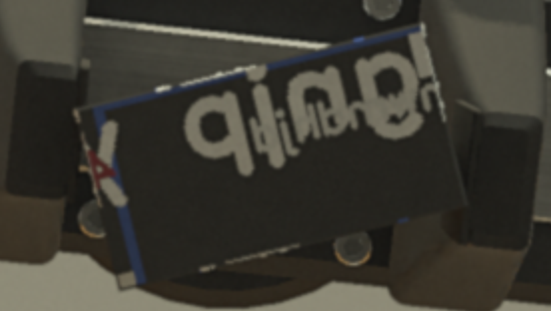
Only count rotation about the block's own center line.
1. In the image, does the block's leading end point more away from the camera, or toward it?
toward

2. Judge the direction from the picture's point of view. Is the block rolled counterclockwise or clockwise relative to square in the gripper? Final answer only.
counterclockwise
